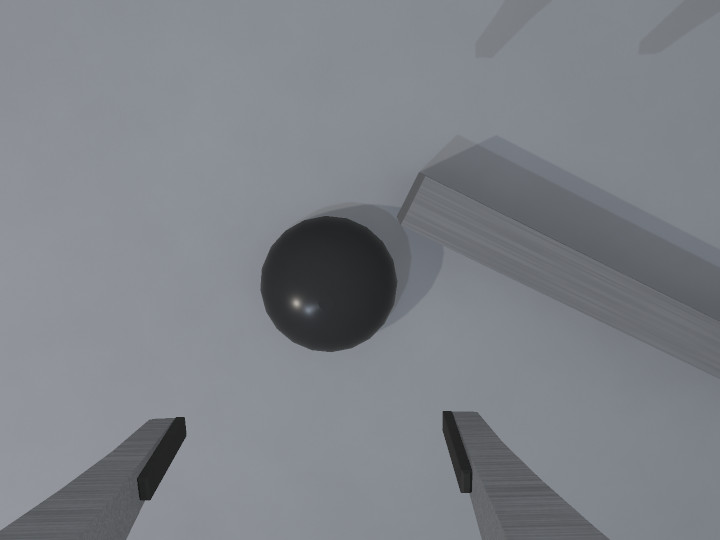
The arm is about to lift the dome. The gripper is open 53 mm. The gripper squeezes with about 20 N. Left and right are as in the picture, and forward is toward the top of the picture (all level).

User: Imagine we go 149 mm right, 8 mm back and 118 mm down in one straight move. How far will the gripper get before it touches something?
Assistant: About 173 mm
